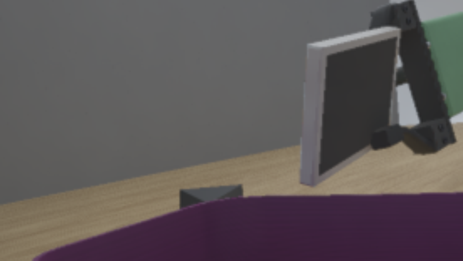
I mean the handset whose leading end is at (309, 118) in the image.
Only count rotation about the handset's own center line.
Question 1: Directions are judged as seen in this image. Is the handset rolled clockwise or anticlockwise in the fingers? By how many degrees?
Clockwise, 24°
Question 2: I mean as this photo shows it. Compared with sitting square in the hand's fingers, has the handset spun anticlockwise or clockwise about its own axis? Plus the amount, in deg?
Clockwise, 24°
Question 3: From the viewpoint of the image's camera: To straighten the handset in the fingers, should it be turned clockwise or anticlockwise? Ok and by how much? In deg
Anticlockwise, 24°
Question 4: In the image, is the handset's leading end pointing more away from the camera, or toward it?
Toward
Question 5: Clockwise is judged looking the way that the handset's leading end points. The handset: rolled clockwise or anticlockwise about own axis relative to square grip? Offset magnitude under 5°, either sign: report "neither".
Anticlockwise
